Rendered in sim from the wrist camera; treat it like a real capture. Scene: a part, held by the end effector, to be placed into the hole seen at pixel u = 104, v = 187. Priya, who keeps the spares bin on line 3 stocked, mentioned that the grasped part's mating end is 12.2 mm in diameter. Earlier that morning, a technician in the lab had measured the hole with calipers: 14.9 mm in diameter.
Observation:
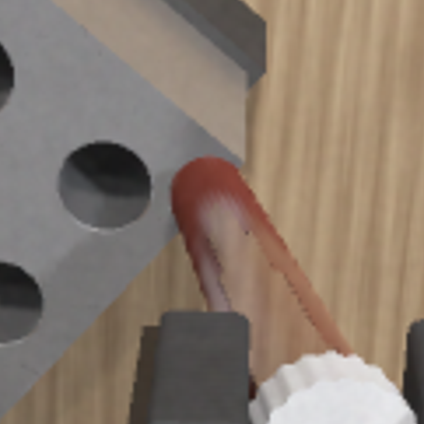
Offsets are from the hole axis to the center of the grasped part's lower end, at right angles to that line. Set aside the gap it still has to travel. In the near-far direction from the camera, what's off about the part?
It's too near the camera.
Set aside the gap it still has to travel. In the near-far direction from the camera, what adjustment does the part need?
Move it farther from the camera.
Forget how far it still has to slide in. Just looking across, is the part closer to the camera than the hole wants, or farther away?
closer
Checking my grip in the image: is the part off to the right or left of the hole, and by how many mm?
Right, 15.9 mm
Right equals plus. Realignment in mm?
-15.9 mm
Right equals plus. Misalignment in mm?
15.9 mm
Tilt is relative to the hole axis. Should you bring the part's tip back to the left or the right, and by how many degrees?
The right, 6°
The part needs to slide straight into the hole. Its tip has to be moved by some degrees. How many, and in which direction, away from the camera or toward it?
10 degrees, toward the camera.
